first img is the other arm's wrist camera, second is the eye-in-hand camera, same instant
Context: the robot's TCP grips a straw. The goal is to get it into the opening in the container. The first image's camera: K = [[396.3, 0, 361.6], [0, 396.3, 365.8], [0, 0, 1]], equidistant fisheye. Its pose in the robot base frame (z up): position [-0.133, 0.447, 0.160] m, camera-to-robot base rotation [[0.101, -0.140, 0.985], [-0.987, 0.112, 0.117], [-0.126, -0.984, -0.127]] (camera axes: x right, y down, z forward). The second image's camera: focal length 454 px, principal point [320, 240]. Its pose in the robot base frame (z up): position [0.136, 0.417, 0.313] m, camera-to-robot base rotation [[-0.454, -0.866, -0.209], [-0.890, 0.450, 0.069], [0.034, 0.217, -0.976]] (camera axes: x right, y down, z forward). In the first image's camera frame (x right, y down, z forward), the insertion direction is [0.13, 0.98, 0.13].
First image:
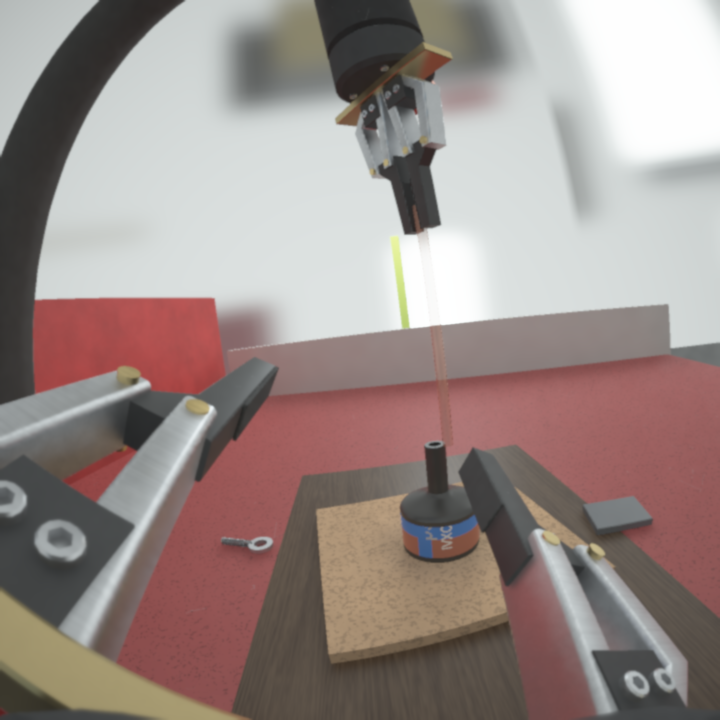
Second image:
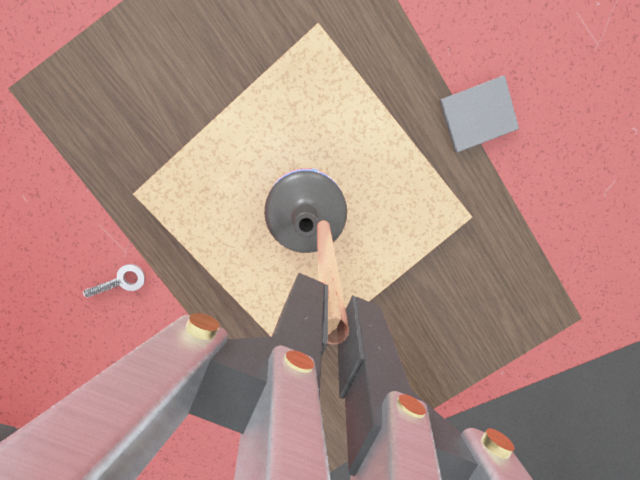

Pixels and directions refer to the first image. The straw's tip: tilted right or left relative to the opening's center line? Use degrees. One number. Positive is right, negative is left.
1
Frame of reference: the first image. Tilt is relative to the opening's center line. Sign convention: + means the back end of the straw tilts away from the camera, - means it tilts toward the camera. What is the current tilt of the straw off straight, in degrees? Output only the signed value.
+2
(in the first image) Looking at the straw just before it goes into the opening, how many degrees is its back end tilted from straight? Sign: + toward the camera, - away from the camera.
-2°
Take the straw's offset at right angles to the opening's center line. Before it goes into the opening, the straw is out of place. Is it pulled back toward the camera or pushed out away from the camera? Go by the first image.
Pulled back
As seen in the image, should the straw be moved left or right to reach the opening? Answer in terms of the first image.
Left
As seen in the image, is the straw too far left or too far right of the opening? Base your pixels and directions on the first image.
Too far right
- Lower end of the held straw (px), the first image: [448, 445]
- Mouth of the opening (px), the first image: [434, 444]
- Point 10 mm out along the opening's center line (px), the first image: [433, 428]
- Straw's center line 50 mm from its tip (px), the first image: [439, 361]
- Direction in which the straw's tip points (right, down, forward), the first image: [0.13, 0.99, 0.09]
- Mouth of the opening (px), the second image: [306, 225]
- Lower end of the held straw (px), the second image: [323, 226]
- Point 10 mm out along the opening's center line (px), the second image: [306, 228]
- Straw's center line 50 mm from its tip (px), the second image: [325, 245]
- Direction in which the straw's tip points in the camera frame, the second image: [-0.01, -0.19, 0.98]
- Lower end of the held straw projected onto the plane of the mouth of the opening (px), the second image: [323, 226]
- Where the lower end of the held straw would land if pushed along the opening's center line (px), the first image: [448, 445]
